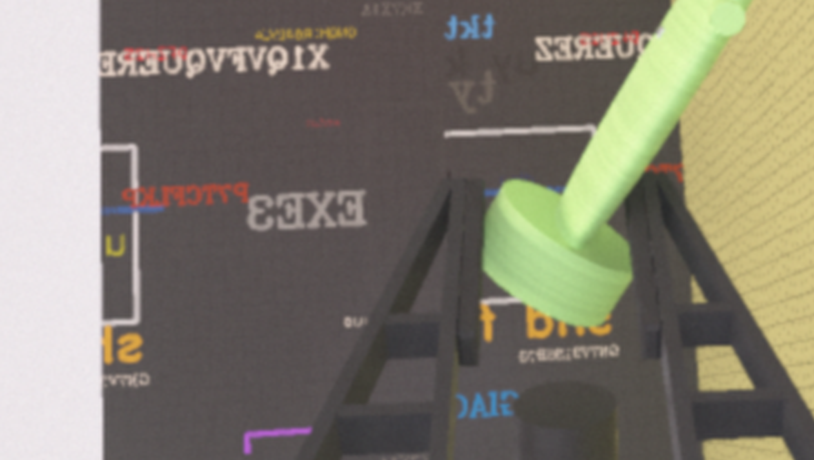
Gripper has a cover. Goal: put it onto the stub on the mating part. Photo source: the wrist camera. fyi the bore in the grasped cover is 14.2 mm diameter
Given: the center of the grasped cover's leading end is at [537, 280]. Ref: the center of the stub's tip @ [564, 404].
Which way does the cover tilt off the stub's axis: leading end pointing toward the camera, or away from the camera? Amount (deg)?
0°
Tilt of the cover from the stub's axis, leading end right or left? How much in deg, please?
33° left
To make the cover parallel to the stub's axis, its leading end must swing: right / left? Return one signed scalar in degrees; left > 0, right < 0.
-33
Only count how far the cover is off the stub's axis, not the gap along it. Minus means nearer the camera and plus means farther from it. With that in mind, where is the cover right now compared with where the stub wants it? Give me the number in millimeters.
+6.6 mm
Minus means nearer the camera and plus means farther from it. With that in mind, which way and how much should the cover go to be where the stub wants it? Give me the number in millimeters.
-6.6 mm
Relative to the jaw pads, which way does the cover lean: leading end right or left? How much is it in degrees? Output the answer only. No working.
33° left
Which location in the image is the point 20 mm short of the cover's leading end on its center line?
[618, 151]
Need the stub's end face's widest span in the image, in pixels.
104
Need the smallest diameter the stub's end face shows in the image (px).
48
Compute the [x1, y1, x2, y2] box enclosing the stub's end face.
[513, 380, 616, 429]
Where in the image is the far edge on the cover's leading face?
[536, 252]
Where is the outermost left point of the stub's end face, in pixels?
[512, 406]
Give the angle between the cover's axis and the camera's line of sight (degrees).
71
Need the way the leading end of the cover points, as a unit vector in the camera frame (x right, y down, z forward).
[-0.52, 0.82, 0.24]
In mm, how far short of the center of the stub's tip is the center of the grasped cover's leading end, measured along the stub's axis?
14.4 mm
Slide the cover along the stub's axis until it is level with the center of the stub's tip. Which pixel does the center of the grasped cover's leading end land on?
[541, 381]
